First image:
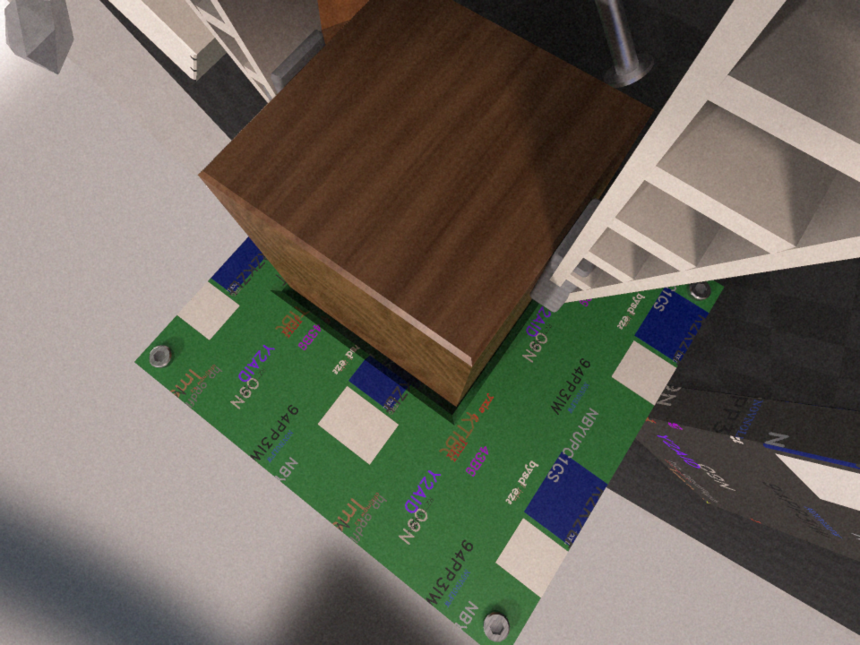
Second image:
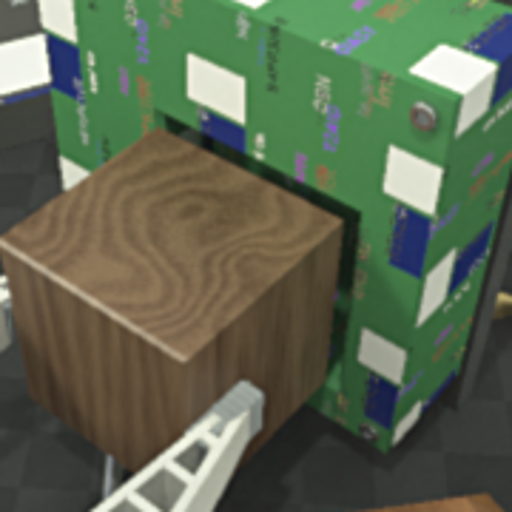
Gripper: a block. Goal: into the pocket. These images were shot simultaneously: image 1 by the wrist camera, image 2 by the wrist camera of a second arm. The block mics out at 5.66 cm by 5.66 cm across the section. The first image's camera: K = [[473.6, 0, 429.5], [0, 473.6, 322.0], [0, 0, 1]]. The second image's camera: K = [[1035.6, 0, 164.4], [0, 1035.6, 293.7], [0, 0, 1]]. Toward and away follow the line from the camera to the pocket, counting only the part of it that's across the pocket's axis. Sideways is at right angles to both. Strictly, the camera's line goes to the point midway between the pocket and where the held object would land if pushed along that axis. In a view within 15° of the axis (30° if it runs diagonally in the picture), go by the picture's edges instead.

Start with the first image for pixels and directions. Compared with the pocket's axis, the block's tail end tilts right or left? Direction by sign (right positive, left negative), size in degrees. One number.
0
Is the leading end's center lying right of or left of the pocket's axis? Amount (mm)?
right, 1.3 mm
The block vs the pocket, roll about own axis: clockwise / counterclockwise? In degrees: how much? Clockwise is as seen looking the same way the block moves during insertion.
0°
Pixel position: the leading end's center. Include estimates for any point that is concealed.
[431, 266]
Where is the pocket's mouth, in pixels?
[427, 266]
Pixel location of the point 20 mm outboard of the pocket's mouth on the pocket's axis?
[426, 234]
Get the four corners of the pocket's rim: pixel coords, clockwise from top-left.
[406, 141], [571, 244], [452, 414], [279, 288]
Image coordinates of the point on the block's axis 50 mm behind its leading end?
[430, 158]
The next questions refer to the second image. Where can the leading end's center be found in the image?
[245, 255]
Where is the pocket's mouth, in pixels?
[249, 254]
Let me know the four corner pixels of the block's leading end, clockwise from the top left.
[162, 129], [342, 220], [324, 375], [169, 282]
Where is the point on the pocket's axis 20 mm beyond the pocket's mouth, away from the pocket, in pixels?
[199, 297]
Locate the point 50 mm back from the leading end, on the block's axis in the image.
[112, 368]
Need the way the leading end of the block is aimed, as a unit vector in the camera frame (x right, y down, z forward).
[0.66, -0.55, 0.51]
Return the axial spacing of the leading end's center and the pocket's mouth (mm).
0.3 mm
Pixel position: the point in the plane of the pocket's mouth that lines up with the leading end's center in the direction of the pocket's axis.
[246, 254]
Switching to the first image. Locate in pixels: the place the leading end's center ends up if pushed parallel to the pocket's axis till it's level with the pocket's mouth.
[431, 267]
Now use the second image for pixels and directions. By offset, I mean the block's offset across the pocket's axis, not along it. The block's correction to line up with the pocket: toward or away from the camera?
Toward
